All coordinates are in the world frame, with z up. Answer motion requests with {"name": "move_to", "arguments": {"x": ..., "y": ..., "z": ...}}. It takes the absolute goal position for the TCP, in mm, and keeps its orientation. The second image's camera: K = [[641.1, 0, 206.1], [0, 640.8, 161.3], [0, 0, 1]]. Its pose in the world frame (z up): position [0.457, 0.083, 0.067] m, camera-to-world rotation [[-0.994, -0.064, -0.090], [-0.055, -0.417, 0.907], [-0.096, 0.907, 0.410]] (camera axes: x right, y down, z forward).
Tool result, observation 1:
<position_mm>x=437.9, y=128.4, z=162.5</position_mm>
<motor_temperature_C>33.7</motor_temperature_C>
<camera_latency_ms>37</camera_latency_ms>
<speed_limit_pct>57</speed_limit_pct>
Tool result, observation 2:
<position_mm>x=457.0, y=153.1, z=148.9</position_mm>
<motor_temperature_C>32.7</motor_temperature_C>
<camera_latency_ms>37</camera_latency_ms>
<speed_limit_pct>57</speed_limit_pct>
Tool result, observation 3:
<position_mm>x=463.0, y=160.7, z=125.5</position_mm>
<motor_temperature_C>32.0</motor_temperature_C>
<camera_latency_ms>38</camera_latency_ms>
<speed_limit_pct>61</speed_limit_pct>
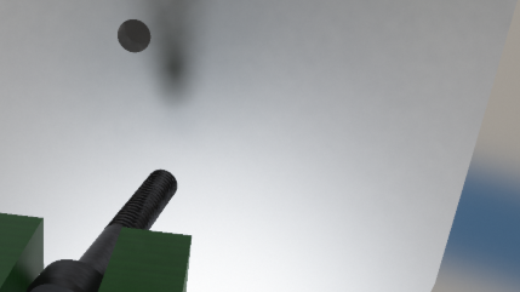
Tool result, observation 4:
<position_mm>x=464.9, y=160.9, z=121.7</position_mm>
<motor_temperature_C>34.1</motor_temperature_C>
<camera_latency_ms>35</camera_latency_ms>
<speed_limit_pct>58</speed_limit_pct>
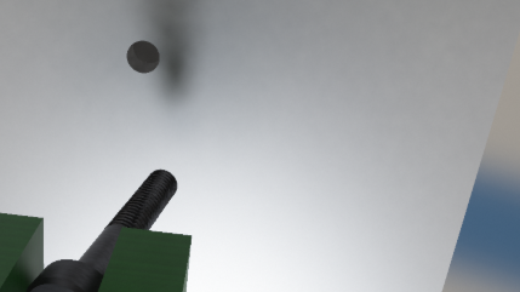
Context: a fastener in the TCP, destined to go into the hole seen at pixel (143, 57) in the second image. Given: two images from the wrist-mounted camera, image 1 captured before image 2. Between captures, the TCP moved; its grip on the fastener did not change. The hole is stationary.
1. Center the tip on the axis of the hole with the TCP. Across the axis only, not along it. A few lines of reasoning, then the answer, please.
Now at x=464.9, y=160.9, z=121.7
Move by x=6.6, y=0.8, z=-20.0
x: 464.9 + 6.6 = 471.5
y: 160.9 + 0.8 = 161.7
z: 121.7 - 20.0 = 101.7
=> {"name": "move_to", "arguments": {"x": 471.5, "y": 161.7, "z": 101.7}}

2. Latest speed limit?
58%
